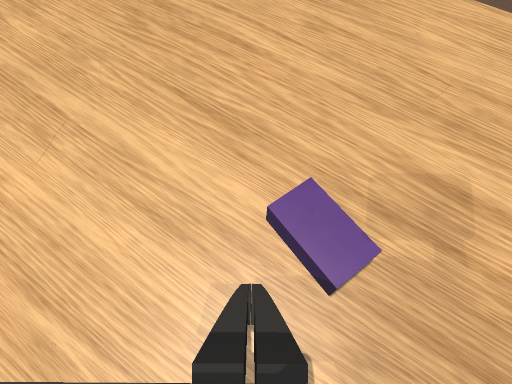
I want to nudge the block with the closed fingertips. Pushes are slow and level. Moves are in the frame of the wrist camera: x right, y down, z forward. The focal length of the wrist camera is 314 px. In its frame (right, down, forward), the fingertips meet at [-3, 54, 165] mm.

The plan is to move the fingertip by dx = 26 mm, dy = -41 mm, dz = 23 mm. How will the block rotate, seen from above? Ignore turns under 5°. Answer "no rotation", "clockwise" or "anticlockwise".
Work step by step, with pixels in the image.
The push goes from [251, 295] to [294, 213].
In the image, it goes mostly up.
The center of mass is at [319, 234].
The push's line passes left of the center of mass.
Pushing up, left of the center of mass, turns it clockwise.
Answer: clockwise
